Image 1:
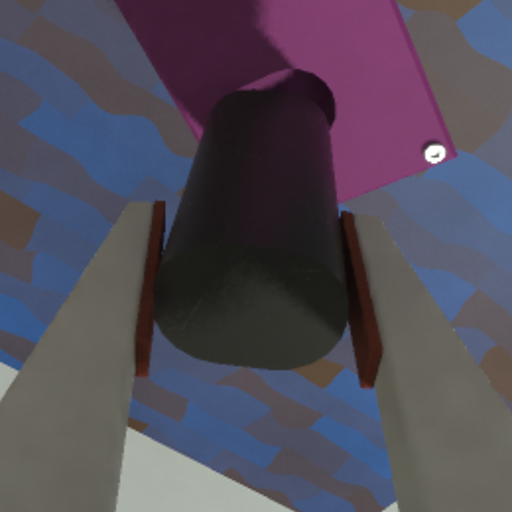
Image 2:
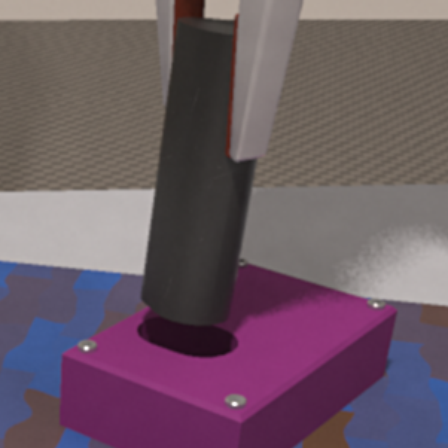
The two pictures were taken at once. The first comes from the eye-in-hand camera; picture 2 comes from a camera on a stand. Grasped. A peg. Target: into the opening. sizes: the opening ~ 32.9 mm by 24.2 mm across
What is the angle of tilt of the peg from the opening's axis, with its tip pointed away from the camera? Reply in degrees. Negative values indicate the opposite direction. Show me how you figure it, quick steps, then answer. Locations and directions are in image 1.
Tip at (267, 134)
50 mm back along its center line: (257, 223)
If it were straight, that would be at (268, 243)
The difference has a component of 19.0 px nearer to the camera
At about 4.11 px/mm, that's 19.0 / 4.11 = 4.6 mm
Its rear end leans asin(4.6 / 50) = 5° that way, so its tip points further from the camera
Final answer: 5

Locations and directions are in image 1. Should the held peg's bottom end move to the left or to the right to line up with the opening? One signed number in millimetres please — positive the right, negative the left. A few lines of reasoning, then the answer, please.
Tip at (267, 134), opening at (276, 117)
Gap along the axis ≈ 9.1 mm
Pushed straight in, it lands at (267, 119)
Its miss has a component of 9.2 px to the left
Scale that way ≈ 3.68 px/mm
Offset = 9.2 / 3.68 = 2.5 mm
Final answer: 2.5

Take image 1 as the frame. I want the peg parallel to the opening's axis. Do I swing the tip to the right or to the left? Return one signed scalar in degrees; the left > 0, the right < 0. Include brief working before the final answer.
Tip at (267, 134)
50 mm back along its center line: (257, 223)
If it were straight, that would be at (268, 243)
The difference has a component of 10.2 px to the left
At about 4.96 px/mm, that's 10.2 / 4.96 = 2.1 mm
Its rear end leans asin(2.1 / 50) = 2° that way, so its tip points to the right
Final answer: 2

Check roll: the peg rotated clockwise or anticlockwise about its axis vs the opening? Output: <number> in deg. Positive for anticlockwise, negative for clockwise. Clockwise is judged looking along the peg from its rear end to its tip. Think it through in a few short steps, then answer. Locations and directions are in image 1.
Across its tip, its midline runs from (206, 128) to (328, 140)
Matched to the opening, that would run from (213, 158) to (324, 109)
So it's rolled about 31° clockwise
Final answer: -31
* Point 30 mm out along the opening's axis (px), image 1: (278, 171)
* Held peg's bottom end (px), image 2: (184, 305)
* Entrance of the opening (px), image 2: (187, 336)
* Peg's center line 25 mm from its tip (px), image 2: (196, 225)
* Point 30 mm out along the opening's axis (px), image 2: (196, 243)
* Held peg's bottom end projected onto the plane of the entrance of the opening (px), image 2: (181, 333)
